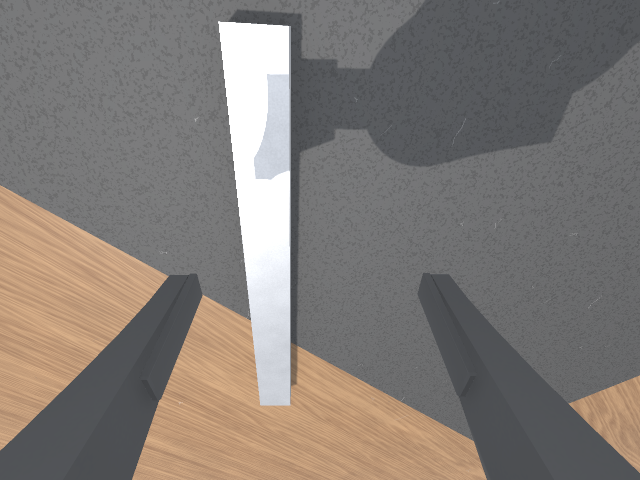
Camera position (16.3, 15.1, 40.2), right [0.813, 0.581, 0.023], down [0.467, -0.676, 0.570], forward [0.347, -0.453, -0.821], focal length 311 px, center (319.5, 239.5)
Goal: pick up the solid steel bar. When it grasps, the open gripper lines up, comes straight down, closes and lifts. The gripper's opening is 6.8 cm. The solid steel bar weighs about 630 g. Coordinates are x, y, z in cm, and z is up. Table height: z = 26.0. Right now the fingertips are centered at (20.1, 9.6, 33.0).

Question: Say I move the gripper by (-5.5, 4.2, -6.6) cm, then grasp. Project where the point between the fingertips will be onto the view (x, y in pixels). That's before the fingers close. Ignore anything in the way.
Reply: (252, 24)

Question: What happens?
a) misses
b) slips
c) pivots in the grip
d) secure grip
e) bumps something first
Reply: c

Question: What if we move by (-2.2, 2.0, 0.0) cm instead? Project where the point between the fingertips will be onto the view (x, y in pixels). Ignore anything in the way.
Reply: (285, 201)

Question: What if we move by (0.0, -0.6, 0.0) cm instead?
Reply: (300, 295)

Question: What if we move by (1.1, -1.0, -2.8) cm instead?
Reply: (318, 262)

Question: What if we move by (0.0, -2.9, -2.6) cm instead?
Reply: (272, 282)

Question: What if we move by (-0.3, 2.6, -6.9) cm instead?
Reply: (339, 141)

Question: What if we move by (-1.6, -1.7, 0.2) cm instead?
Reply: (237, 298)
